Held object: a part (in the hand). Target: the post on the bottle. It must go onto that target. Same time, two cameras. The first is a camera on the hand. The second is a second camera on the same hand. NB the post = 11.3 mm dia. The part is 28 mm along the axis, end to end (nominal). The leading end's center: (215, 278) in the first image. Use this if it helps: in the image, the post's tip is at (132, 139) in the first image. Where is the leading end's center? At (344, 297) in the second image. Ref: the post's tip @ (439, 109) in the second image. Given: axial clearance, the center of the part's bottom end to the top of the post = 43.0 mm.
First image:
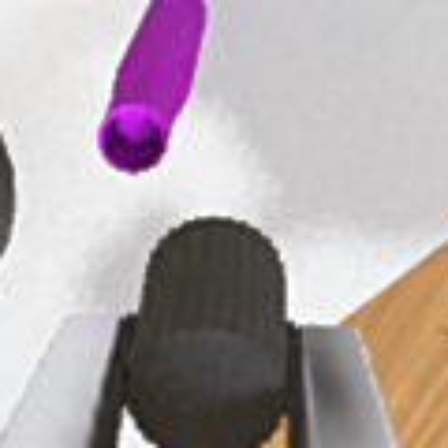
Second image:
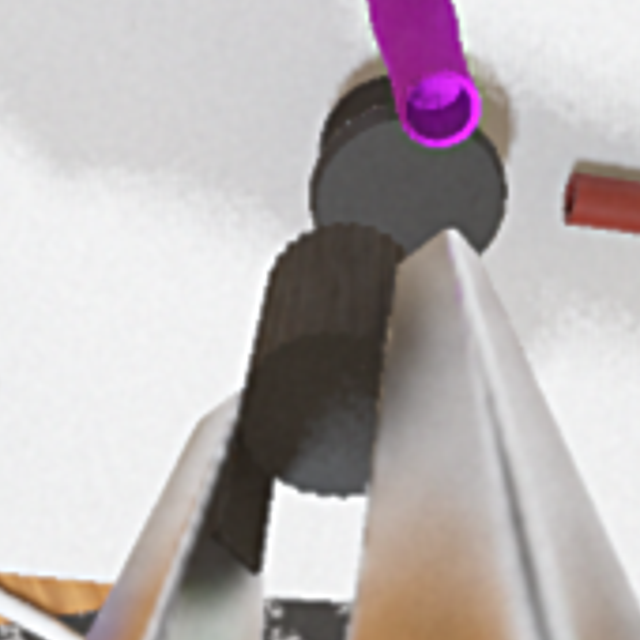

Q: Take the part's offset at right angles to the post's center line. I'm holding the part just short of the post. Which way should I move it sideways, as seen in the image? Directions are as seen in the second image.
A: Right.
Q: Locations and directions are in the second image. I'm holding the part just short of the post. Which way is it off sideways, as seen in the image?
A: Left.
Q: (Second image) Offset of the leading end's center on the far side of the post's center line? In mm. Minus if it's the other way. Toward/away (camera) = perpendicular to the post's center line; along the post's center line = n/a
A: 2.1
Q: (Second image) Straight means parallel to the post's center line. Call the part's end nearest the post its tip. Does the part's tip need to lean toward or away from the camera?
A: It needs to lean toward the camera.
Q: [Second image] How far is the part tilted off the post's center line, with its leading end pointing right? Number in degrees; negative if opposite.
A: 3.3
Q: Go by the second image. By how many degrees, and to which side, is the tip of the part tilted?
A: 3.3° to the right
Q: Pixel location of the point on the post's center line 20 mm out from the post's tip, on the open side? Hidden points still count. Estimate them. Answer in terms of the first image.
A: (119, 176)
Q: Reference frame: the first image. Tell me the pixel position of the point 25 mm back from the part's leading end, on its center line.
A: (206, 385)
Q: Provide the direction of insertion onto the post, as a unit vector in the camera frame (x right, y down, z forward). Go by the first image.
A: [-0.02, -0.32, 0.95]
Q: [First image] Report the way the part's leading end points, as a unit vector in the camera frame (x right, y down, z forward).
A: [0.00, -0.44, 0.90]
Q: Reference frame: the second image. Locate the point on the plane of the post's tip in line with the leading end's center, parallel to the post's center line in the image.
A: (331, 143)
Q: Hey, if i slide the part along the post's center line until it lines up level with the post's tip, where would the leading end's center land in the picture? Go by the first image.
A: (224, 181)
